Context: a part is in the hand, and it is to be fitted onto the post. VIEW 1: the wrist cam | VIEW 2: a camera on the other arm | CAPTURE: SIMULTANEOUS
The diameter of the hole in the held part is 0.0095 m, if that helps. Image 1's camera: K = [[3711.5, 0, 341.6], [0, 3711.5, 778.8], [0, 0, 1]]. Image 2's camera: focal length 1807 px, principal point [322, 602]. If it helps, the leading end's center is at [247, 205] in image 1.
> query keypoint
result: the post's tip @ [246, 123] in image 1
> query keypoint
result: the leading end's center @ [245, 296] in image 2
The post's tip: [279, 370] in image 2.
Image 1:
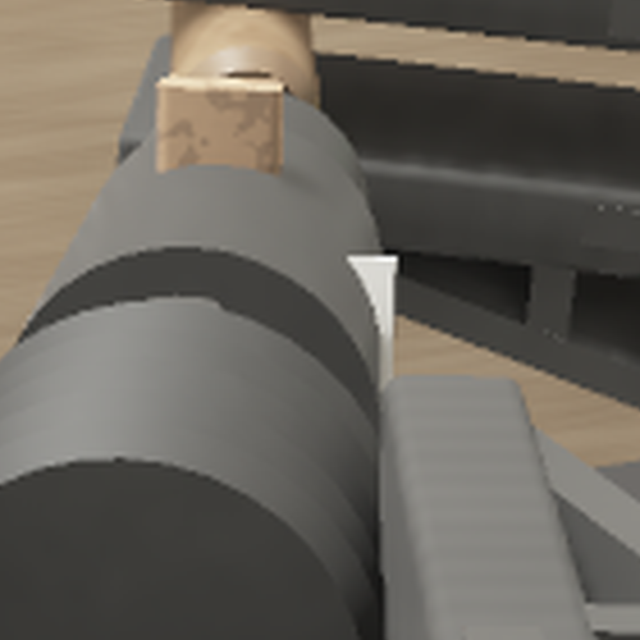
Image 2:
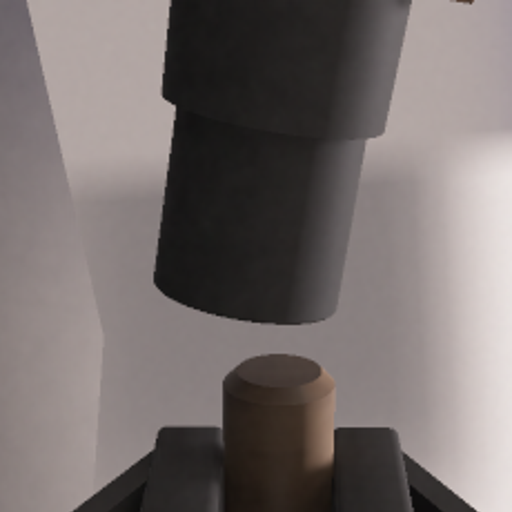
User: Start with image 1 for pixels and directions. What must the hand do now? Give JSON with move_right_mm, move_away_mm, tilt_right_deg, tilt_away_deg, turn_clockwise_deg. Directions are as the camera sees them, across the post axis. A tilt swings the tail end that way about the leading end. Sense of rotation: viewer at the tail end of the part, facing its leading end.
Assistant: {"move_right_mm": 0.2, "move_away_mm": -2.8, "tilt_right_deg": 4, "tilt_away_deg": 9, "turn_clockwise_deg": 0}
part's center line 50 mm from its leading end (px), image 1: [182, 455]
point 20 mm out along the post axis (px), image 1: [253, 253]
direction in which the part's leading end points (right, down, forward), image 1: [0.04, -0.38, 0.92]
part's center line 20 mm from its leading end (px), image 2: [284, 39]
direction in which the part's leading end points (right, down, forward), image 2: [-0.17, 0.90, 0.41]
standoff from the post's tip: 0.0063 m
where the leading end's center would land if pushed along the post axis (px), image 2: [245, 370]
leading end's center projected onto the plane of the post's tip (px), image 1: [245, 166]

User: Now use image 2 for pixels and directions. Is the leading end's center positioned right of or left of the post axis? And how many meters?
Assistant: left, 0.0028 m

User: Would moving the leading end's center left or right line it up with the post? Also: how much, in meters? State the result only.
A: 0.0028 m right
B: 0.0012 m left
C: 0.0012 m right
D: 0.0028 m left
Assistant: A
